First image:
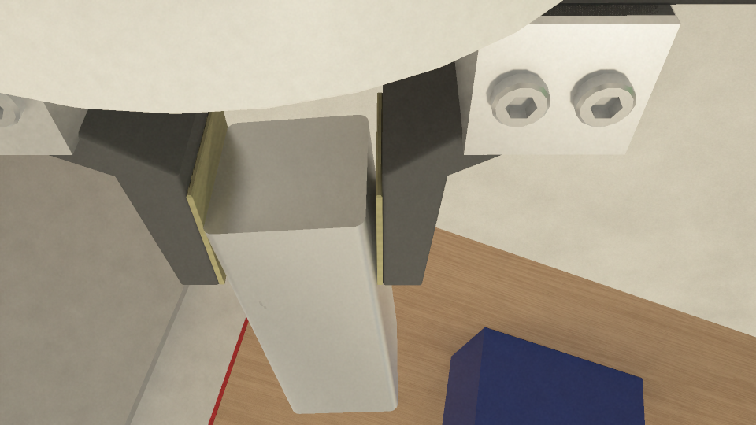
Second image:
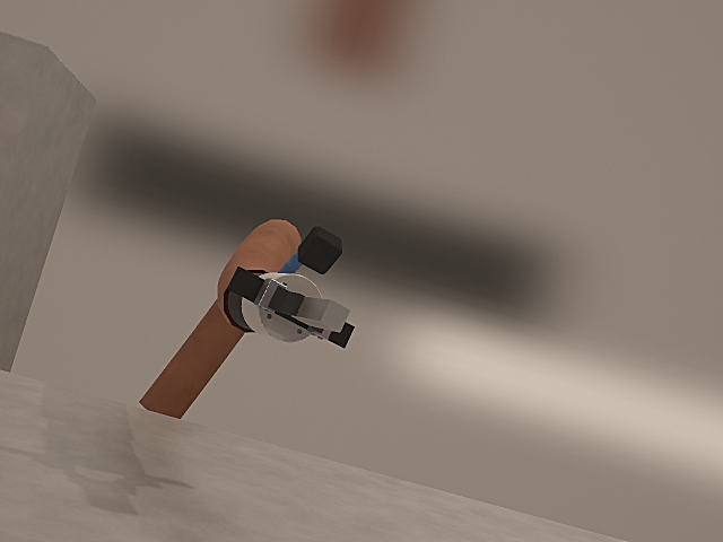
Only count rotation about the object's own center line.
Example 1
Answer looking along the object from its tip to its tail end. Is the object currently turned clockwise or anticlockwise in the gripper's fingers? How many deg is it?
0°
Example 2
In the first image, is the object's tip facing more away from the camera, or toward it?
Away
